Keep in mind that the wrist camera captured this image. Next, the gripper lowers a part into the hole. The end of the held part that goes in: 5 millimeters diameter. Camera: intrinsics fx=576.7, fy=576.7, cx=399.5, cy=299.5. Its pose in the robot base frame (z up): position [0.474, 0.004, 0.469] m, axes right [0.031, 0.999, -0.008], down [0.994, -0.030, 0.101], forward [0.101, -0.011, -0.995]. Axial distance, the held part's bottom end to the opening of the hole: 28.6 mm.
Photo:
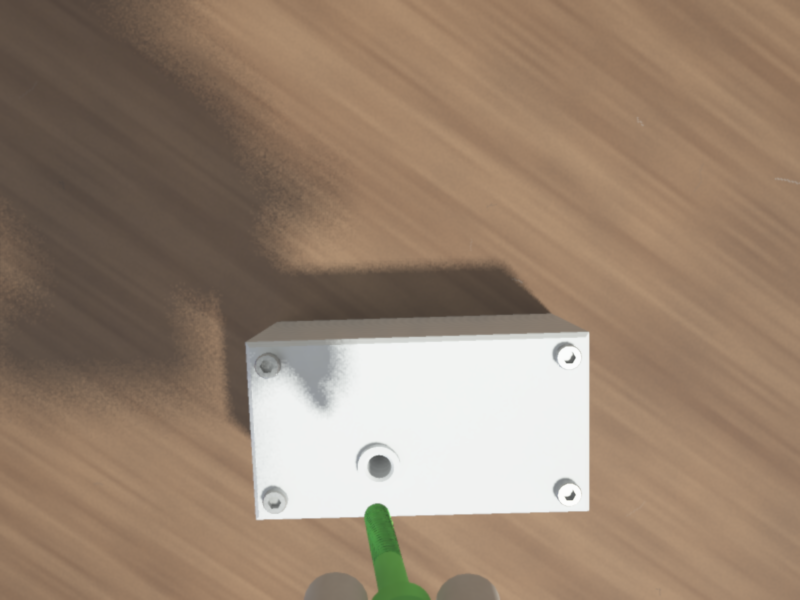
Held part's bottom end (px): x=376, y=514
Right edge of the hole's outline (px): x=391, y=468
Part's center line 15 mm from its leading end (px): x=387, y=559
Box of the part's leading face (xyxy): [364, 502, 389, 526]
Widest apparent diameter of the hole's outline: 25 px
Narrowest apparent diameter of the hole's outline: 24 px
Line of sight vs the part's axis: 28 degrees
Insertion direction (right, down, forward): [0.01, -0.10, 0.99]
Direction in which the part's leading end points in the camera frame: [-0.16, -0.13, 0.98]
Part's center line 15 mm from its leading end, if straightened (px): x=372, y=557
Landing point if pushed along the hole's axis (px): x=382, y=458
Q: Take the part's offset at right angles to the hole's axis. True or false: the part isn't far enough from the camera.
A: True
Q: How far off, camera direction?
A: 2 mm too close to the camera.
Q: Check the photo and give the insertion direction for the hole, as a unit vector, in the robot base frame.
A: [0.00, 0.00, -1.00]
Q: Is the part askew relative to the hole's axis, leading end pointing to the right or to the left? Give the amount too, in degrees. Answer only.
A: Left, 10 degrees
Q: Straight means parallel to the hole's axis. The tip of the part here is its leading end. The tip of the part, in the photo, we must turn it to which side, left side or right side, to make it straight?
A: right
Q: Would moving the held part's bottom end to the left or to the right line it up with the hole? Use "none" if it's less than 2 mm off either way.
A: none
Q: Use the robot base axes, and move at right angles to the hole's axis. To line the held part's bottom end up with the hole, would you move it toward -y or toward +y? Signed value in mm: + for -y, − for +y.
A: 1
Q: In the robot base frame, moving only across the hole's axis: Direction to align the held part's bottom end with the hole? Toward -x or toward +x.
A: +x
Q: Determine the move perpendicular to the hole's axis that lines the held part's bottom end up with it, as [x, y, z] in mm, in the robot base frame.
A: [2.3, -0.9, 0.0]
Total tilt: 10 degrees
